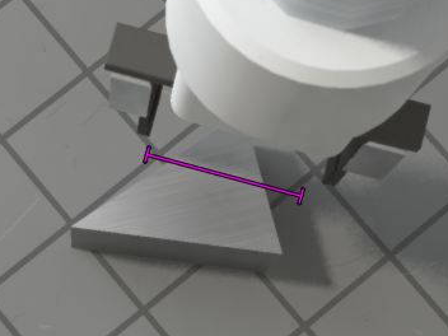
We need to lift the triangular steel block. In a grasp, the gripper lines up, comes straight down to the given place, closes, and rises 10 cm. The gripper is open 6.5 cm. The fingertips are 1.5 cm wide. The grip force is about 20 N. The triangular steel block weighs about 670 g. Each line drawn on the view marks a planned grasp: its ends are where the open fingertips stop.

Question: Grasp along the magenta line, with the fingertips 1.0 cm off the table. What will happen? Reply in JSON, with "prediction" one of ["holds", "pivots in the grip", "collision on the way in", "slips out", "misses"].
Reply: {"prediction": "slips out"}
